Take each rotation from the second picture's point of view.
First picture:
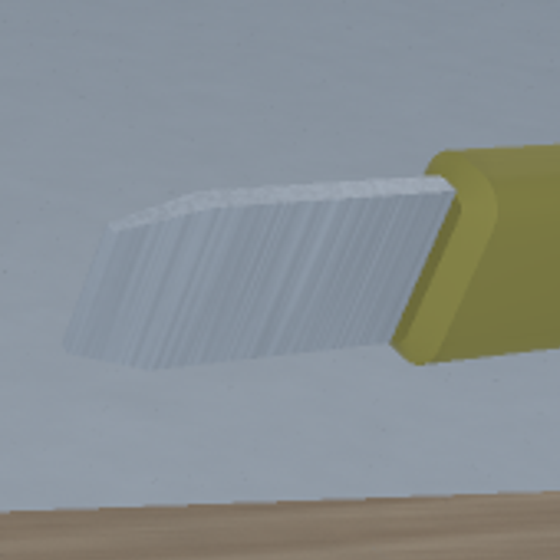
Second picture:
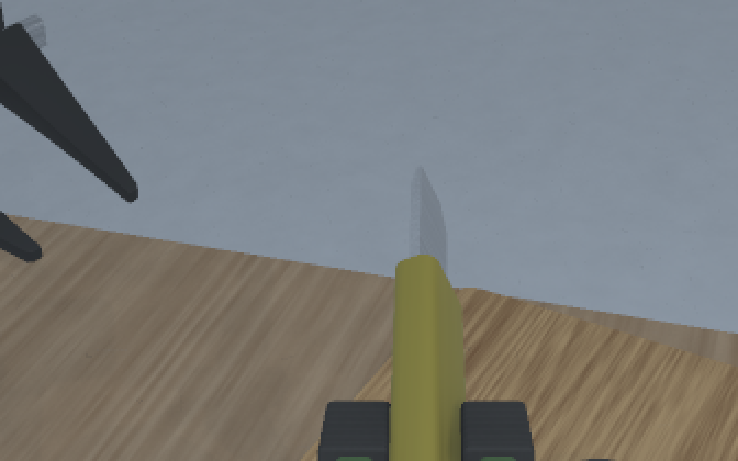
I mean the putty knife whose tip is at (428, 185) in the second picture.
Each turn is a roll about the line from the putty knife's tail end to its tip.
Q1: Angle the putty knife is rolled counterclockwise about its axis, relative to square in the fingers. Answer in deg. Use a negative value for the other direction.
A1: 22
